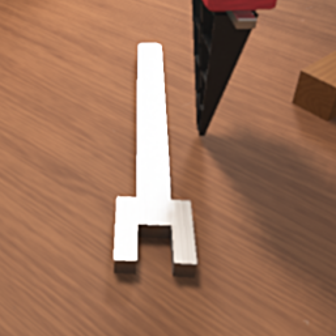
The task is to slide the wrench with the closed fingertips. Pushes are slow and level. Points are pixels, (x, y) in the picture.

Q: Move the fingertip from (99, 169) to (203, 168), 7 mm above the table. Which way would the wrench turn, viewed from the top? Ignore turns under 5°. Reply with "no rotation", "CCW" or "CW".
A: CCW
